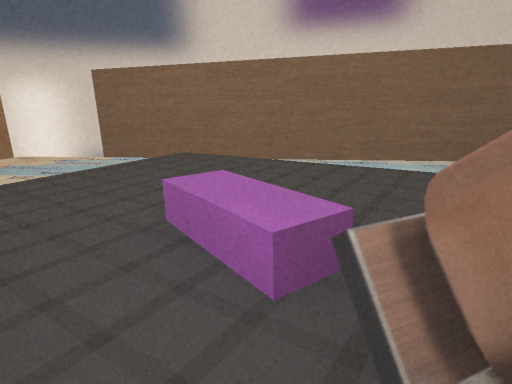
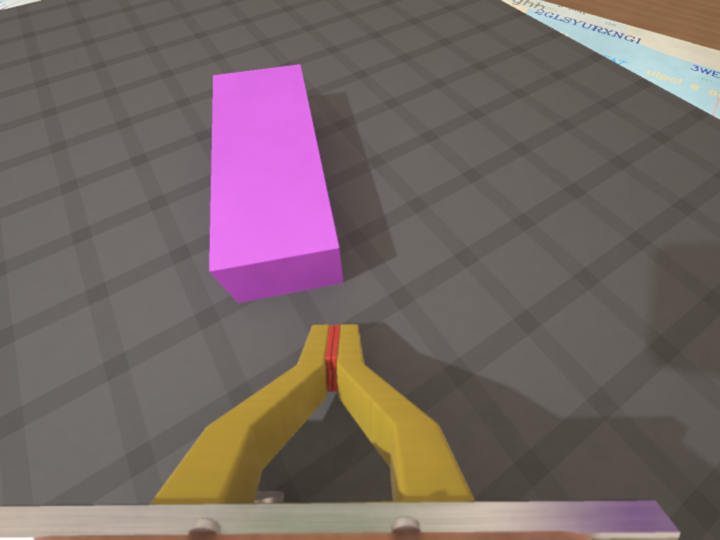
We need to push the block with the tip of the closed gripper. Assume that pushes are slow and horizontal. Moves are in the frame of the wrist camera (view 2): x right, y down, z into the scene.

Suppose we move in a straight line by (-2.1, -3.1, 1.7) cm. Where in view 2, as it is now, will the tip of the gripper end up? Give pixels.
(290, 262)

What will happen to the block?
It slides along with almost no turn.

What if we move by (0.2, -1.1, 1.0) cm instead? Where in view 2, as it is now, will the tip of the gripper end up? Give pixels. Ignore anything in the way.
(343, 307)

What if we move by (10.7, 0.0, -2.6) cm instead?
(686, 360)

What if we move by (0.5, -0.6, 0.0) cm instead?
(350, 326)
